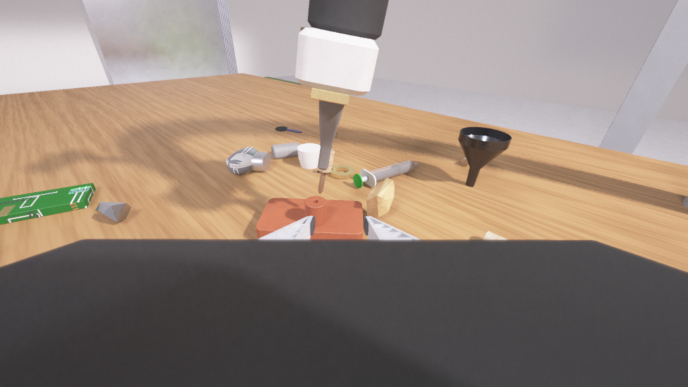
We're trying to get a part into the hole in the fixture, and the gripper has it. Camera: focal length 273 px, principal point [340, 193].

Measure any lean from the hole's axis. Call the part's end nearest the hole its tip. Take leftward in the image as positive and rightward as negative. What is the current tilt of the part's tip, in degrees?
10°
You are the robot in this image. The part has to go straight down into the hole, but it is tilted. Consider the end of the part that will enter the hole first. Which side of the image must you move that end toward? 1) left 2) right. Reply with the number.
2
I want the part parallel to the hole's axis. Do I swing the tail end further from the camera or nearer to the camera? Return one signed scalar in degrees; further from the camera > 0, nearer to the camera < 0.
-2
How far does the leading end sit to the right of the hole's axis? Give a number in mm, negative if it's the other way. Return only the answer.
4
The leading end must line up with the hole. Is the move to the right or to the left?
Left
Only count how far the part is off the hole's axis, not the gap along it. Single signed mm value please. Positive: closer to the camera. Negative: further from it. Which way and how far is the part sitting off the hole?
-10
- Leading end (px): [320, 193]
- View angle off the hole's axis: 58°
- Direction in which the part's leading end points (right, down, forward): [-0.19, 0.87, 0.46]
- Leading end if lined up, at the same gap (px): [315, 199]
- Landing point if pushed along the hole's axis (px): [320, 195]
